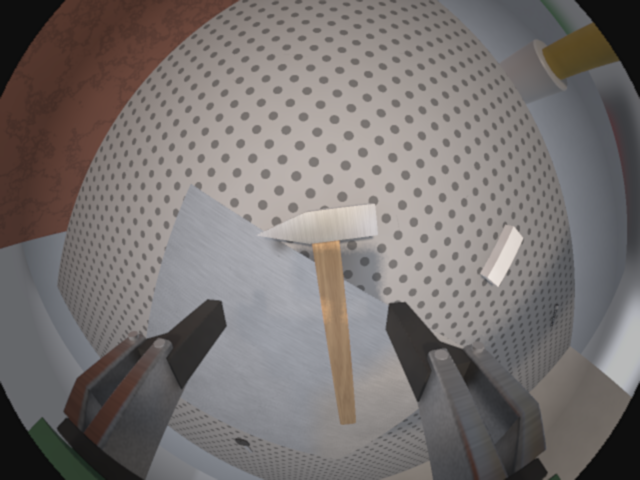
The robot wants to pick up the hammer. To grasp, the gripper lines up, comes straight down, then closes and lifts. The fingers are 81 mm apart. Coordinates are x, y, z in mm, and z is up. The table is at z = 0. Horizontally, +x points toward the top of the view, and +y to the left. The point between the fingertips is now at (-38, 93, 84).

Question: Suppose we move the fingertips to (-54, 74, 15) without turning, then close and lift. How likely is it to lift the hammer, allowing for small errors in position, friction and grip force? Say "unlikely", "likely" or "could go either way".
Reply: could go either way

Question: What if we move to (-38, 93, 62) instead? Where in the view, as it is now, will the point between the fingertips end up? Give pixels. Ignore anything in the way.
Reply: (306, 299)

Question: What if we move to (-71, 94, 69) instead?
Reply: (304, 350)

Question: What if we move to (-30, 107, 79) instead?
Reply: (273, 298)

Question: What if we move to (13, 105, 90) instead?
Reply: (266, 211)
